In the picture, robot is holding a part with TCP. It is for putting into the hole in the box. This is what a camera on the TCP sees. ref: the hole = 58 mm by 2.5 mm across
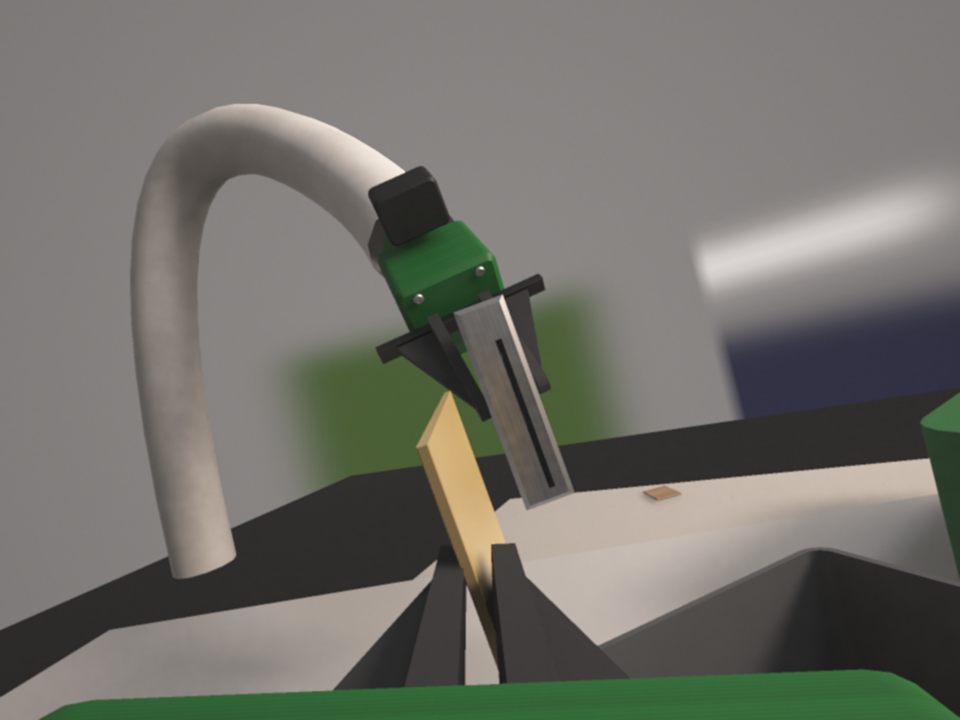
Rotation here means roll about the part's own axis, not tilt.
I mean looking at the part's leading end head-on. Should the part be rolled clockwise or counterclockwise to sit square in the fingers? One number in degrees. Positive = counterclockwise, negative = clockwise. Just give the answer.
+18.1
